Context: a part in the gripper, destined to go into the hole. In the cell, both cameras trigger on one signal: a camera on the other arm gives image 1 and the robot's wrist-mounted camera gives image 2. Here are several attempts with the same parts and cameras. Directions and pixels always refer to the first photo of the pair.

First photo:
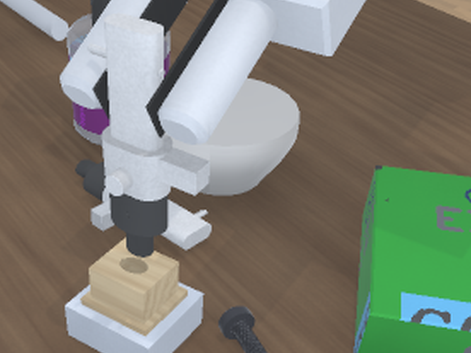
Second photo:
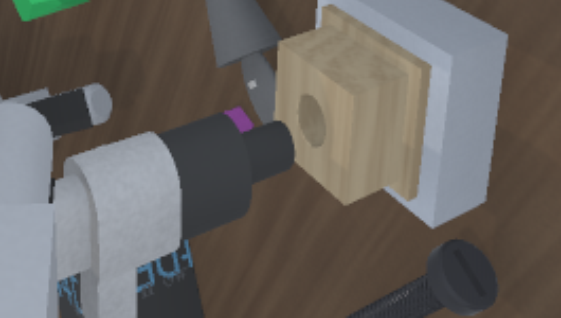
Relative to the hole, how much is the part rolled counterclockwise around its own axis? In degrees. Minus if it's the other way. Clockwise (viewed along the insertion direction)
0

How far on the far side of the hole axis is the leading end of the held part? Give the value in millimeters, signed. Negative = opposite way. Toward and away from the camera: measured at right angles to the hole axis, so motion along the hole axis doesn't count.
-0.5

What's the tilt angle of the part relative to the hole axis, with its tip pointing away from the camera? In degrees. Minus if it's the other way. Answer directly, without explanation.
+2

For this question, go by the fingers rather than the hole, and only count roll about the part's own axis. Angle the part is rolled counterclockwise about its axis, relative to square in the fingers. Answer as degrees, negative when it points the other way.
0
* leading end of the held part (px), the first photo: (140, 249)

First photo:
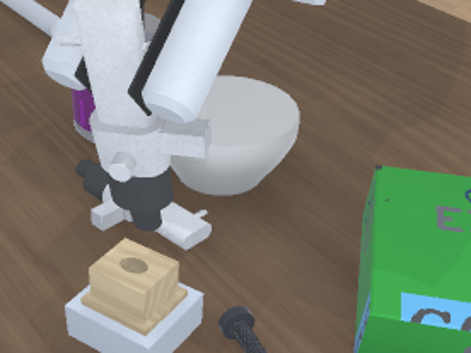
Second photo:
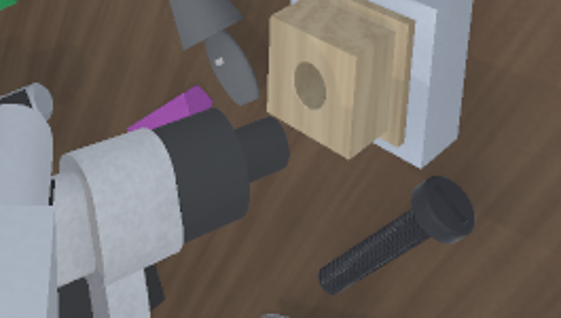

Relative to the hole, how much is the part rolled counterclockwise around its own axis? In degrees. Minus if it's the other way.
+17

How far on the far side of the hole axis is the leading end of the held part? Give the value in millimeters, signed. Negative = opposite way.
+1.6

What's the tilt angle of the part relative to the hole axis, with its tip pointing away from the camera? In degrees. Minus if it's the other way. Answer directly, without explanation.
+9

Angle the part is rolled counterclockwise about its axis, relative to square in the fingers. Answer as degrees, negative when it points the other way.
+17
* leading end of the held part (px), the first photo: (147, 223)

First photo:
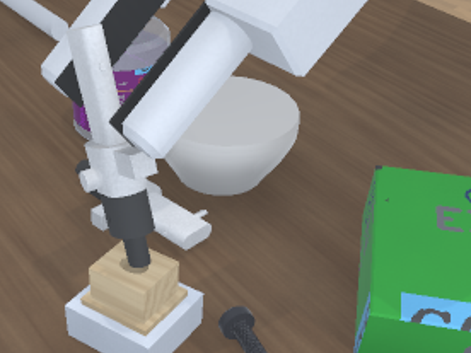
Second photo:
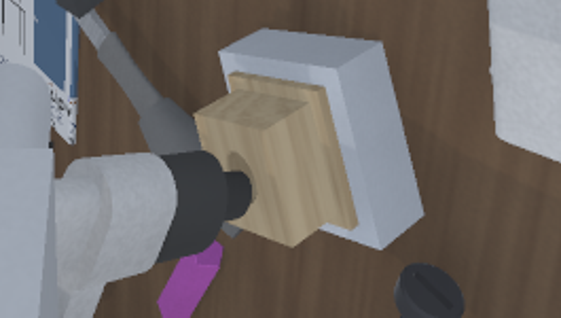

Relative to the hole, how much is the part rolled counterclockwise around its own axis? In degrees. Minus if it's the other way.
-27

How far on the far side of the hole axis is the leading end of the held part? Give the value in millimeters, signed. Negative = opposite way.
-1.1

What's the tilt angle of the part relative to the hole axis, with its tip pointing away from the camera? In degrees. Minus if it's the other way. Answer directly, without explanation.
-18

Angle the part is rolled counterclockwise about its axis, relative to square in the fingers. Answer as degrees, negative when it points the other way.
-7
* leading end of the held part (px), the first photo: (140, 263)

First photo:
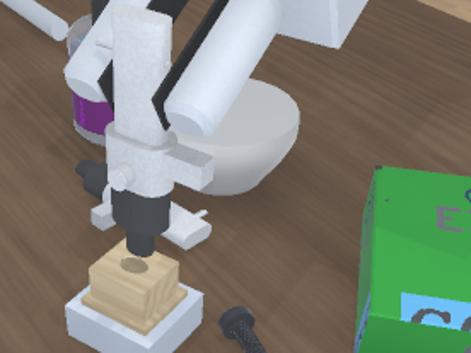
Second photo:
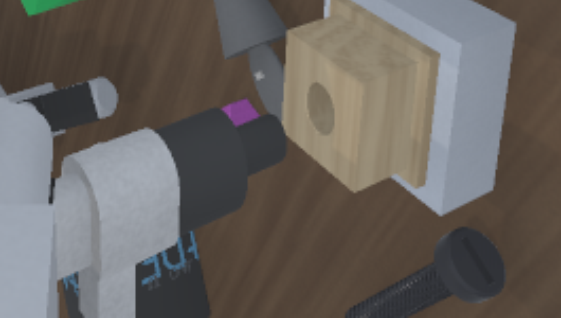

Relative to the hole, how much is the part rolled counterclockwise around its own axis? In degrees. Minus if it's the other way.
0

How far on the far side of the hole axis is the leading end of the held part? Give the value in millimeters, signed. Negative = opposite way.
-2.7

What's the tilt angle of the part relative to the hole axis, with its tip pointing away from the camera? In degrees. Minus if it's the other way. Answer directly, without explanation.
0

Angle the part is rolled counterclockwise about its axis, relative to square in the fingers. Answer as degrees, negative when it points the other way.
0
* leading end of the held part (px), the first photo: (140, 249)

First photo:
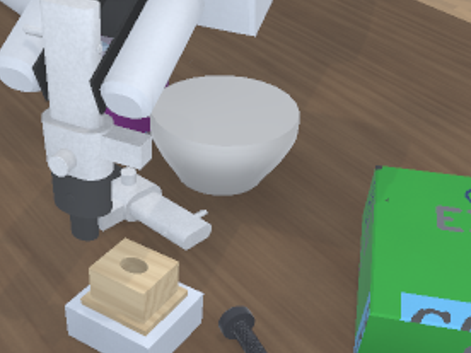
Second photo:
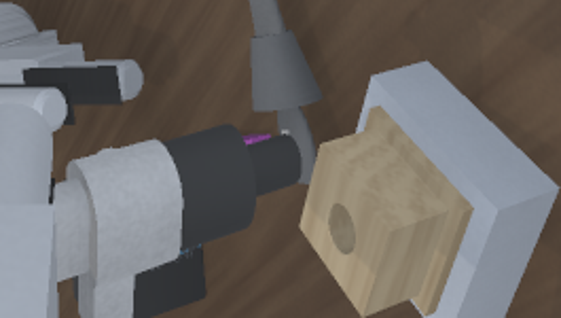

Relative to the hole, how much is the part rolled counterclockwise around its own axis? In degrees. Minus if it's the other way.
+8

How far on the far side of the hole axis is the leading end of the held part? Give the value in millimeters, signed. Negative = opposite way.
+3.7

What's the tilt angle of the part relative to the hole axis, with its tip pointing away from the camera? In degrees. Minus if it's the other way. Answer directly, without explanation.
0

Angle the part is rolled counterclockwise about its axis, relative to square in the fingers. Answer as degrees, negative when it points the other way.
-3
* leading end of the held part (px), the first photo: (85, 234)
